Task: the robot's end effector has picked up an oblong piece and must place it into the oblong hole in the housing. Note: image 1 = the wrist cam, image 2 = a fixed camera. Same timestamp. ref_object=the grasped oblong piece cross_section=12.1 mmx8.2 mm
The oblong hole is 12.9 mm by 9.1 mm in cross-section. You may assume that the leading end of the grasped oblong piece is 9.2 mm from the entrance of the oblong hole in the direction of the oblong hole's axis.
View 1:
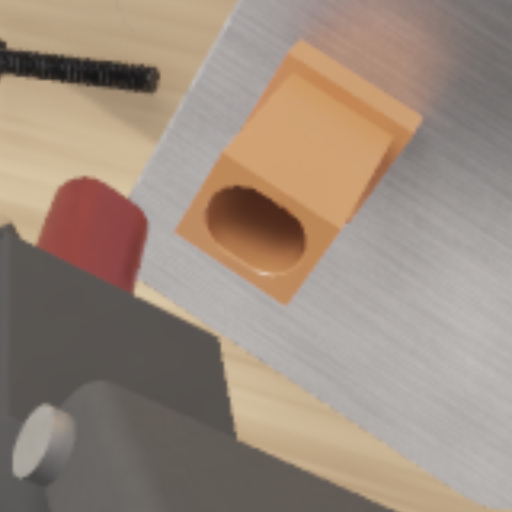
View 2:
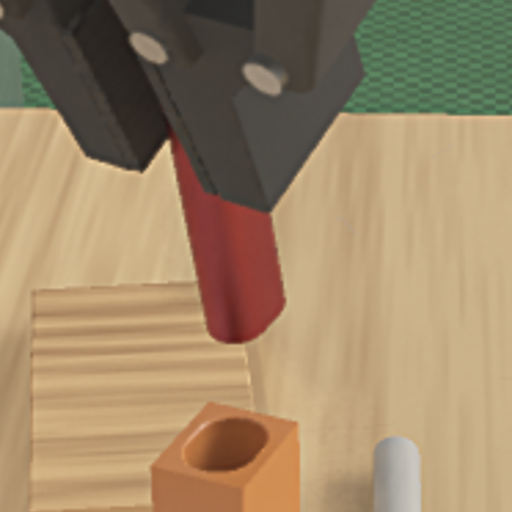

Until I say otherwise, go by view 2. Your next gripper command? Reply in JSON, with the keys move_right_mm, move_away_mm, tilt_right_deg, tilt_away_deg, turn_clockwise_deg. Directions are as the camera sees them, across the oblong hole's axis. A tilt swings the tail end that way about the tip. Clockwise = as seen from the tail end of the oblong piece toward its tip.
{"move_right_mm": -3.1, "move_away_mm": -16.1, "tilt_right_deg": 7, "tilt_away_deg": 13, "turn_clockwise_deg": -11}
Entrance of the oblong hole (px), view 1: [254, 231]
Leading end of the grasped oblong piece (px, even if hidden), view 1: [101, 214]
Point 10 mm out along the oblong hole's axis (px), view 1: [230, 265]
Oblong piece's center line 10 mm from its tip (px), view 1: [87, 261]
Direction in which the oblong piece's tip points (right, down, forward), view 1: [0.16, -0.59, 0.79]
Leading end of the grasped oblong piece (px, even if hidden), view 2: [246, 316]
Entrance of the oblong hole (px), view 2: [225, 443]
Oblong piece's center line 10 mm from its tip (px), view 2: [236, 259]
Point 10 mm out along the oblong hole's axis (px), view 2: [223, 375]
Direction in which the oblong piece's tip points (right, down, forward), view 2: [0.16, 0.77, 0.62]
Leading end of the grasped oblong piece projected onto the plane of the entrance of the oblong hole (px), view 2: [248, 376]
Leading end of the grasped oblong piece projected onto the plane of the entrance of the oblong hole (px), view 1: [130, 186]
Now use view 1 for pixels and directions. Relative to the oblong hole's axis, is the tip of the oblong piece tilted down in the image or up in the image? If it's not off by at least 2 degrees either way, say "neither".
Up
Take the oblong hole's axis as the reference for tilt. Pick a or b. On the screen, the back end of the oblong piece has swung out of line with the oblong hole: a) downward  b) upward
a
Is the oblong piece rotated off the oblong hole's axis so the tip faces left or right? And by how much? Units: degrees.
13 degrees left
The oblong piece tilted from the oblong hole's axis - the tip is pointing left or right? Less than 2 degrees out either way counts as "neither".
Left
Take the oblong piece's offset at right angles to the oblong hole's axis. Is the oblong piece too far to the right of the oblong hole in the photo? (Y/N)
N
